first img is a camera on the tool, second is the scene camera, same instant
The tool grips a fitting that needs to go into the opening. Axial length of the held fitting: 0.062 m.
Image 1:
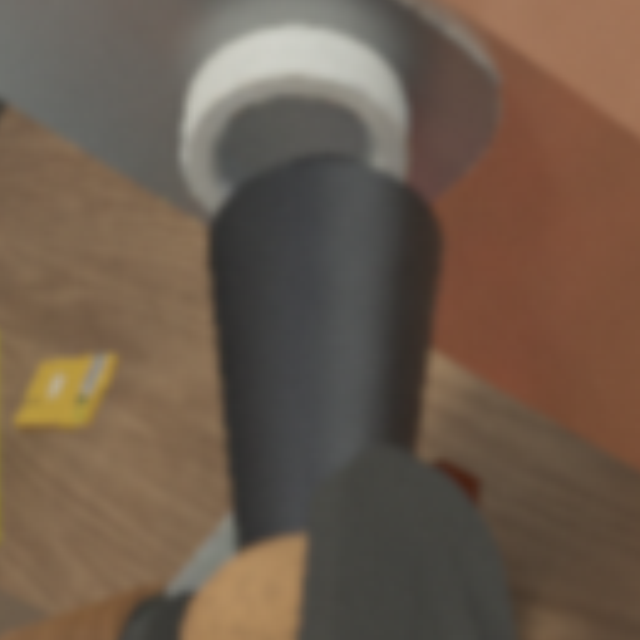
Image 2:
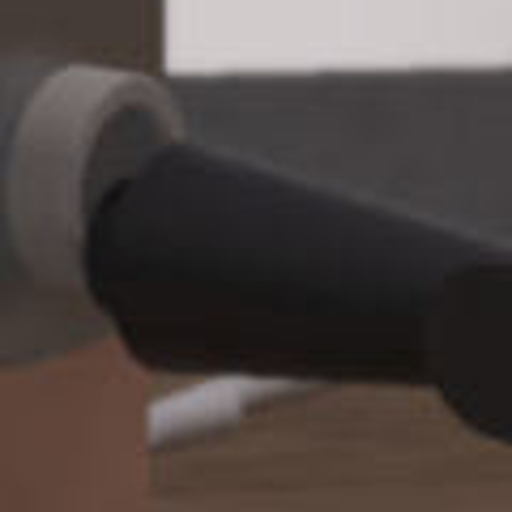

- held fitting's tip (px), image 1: (326, 208)
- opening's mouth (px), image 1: (295, 162)
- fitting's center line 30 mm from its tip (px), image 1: (322, 422)
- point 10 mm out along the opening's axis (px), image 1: (294, 226)
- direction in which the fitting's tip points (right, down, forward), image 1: [0.03, -0.52, 0.86]
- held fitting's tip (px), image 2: (124, 246)
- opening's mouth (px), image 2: (129, 185)
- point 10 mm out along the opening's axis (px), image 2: (209, 199)
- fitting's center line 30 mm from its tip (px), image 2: (370, 293)
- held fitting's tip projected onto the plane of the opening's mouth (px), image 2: (118, 245)
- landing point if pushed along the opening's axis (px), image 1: (326, 203)
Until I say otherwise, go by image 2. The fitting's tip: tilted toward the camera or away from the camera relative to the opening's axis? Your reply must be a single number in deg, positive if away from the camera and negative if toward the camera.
+1
